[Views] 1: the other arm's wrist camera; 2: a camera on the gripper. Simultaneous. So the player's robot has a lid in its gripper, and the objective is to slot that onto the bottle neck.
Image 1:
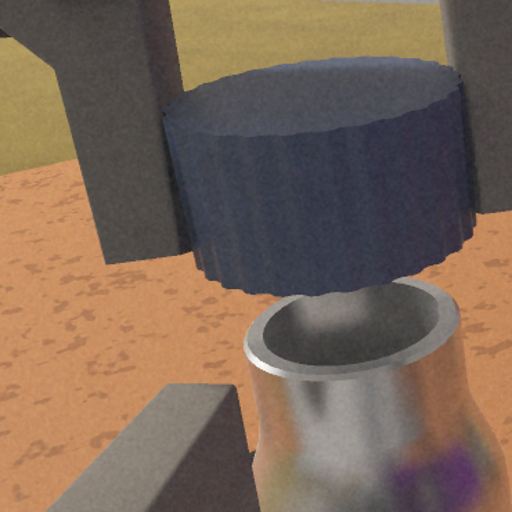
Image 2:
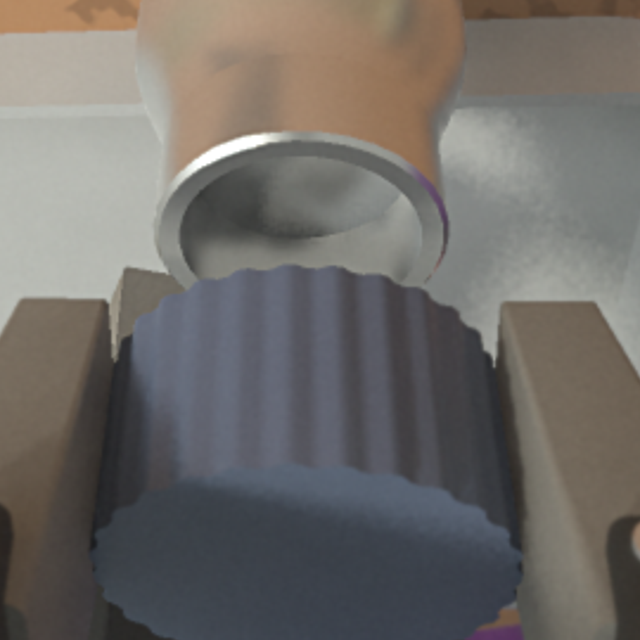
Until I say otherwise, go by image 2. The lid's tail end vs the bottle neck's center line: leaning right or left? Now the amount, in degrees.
0°
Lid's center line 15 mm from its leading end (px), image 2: (302, 535)

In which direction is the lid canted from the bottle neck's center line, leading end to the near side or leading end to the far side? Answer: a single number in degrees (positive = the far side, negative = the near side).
0
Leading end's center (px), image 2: (301, 386)
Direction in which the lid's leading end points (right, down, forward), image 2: [0.06, -0.69, 0.72]

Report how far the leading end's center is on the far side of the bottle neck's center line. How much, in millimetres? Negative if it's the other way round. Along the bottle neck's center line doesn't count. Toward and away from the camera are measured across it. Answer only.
3.9
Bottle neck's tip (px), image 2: (299, 242)
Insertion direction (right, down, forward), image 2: [0.06, -0.69, 0.72]
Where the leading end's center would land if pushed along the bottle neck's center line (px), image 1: (354, 333)
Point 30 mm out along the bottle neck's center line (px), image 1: (319, 109)
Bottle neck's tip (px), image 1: (352, 320)
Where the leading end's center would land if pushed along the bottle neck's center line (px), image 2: (300, 267)
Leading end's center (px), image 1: (338, 234)
